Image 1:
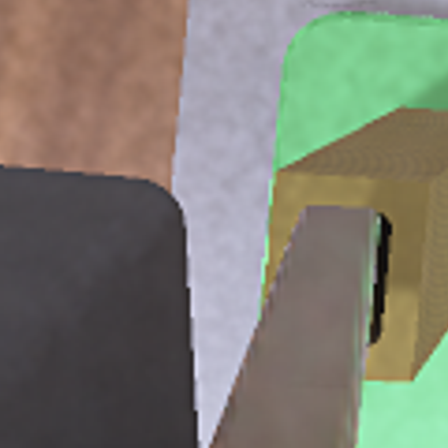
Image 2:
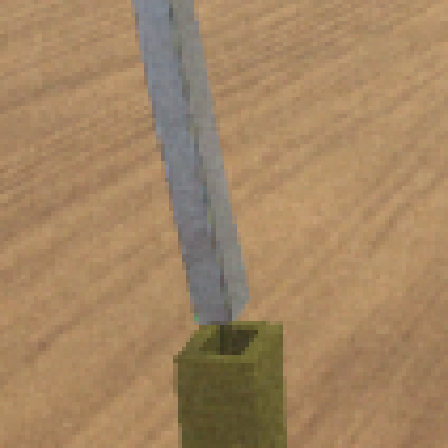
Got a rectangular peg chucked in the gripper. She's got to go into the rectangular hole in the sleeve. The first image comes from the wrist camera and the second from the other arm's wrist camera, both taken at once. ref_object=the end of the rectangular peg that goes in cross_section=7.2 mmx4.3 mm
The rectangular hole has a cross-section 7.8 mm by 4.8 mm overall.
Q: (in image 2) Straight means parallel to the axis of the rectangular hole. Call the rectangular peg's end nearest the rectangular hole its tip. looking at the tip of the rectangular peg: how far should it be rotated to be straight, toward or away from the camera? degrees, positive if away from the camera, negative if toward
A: +3°
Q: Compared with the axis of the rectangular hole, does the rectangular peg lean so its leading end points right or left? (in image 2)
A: Right
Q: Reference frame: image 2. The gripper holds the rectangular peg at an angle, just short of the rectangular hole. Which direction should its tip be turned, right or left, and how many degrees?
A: Left, 9 degrees
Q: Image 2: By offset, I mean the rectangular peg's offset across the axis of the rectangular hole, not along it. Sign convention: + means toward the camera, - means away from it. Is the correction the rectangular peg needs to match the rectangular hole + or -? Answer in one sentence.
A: The correction is -.
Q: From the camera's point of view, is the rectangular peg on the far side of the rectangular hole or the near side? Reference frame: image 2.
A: The near side
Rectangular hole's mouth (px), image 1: (343, 278)
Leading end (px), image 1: (335, 270)
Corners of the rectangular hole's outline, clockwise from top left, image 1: (306, 207), (393, 213), (380, 348), (293, 343)
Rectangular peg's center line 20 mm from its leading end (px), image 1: (317, 348)
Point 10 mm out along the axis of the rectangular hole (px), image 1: (305, 312)
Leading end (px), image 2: (224, 313)
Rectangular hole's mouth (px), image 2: (229, 340)
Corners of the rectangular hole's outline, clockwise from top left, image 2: (218, 325), (260, 328), (241, 356), (196, 352)
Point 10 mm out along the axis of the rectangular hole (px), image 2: (225, 251)
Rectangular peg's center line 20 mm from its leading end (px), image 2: (187, 129)
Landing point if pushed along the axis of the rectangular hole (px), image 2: (225, 344)
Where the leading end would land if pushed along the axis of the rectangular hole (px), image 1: (347, 260)
